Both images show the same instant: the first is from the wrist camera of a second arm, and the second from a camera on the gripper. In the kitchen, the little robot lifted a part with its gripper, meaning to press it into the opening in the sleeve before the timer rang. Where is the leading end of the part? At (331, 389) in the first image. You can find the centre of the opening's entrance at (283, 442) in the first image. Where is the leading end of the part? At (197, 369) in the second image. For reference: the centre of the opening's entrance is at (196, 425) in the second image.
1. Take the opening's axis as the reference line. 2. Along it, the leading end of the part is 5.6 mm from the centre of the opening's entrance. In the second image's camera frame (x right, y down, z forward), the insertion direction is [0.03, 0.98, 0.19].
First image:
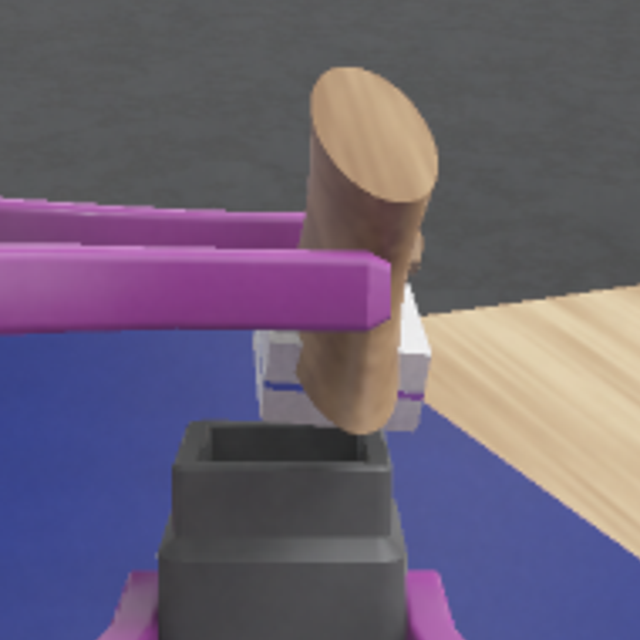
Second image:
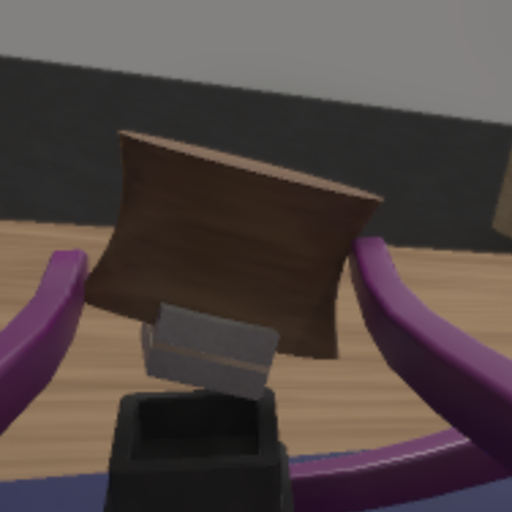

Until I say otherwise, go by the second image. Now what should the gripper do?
Swing the part's tail end 17.9° left and 6.8° towards the camera, pivoting on its tip. Roll it 5.8° clockwise, as seen from its tail end. Shift the part 4.8 mm towards the camera. Then guide it straight in.
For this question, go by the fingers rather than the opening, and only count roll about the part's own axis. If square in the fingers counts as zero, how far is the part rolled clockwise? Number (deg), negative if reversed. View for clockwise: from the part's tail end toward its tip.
-7.0
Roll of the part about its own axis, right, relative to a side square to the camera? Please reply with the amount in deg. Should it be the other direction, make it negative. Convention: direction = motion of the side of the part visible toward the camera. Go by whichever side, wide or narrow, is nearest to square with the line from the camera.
10.3
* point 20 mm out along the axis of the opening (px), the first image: (284, 248)
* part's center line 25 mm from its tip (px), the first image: (366, 160)
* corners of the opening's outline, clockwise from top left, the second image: (138, 399), (255, 394), (259, 452), (129, 459)
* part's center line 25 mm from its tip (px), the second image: (247, 190)
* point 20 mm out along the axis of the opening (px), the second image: (189, 280)
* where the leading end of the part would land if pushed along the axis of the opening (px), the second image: (198, 408)
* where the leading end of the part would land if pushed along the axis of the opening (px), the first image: (330, 442)
